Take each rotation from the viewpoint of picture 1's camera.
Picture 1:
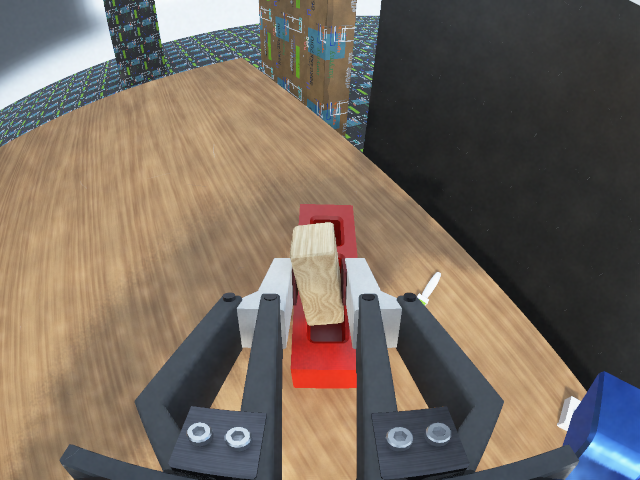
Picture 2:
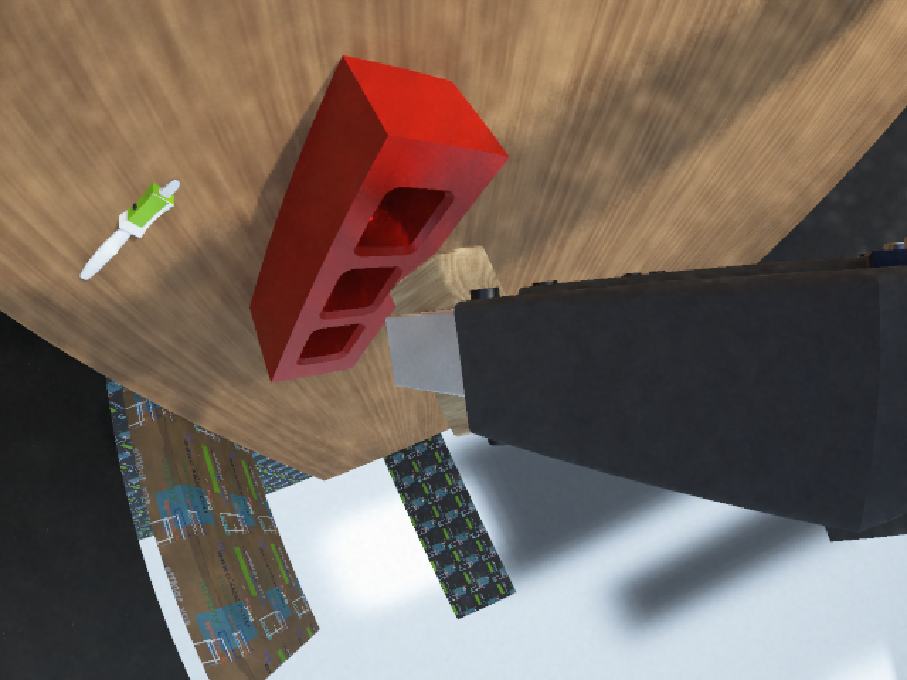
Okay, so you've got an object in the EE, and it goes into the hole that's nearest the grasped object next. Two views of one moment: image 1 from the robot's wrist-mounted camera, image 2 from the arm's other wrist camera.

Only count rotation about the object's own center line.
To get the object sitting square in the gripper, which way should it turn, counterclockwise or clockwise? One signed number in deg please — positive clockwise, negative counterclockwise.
-1
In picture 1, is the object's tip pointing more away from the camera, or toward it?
away
